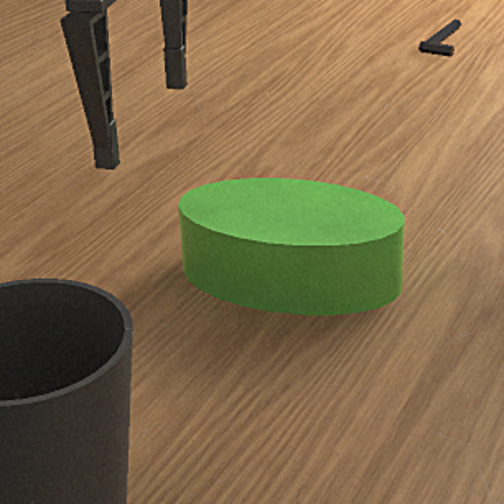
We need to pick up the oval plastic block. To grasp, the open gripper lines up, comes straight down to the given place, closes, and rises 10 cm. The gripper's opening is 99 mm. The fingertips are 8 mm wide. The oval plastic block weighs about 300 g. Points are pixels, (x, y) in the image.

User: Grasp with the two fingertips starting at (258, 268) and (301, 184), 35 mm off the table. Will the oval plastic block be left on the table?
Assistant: No.
